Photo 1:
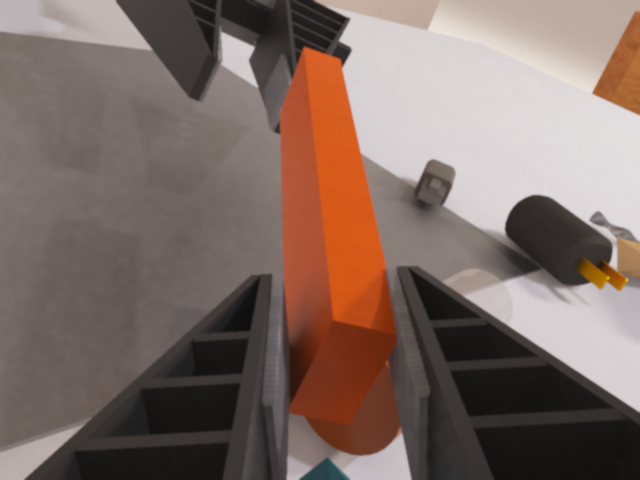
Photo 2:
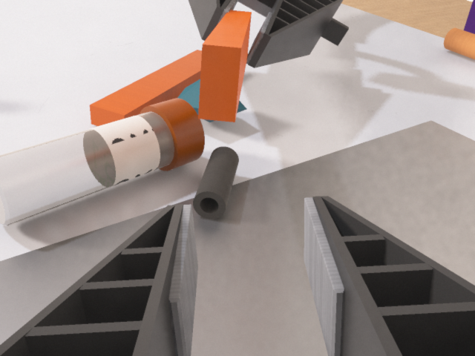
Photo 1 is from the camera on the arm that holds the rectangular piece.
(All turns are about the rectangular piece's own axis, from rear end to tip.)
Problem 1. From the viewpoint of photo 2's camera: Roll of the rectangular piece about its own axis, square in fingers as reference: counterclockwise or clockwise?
Counterclockwise
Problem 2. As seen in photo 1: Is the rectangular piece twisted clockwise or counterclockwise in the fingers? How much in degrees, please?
22.9° clockwise
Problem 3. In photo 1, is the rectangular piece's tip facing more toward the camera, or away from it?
Away
